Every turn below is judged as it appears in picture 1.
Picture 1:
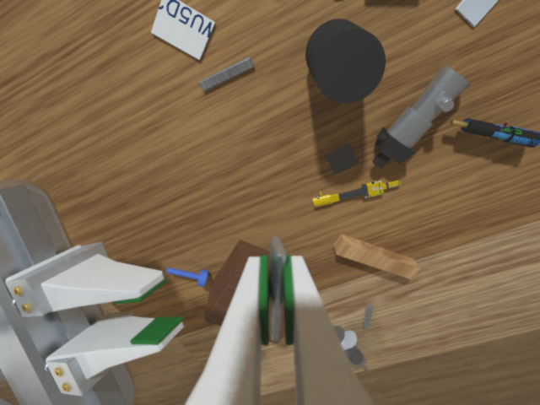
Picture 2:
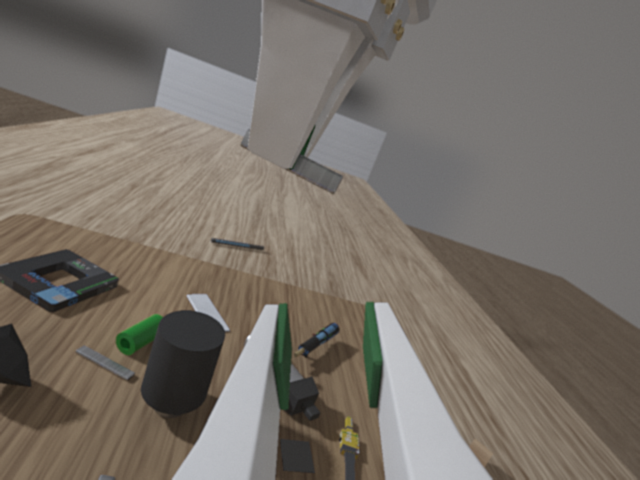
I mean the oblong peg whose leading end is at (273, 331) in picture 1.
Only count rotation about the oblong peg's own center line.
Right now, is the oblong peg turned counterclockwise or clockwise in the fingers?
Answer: counterclockwise
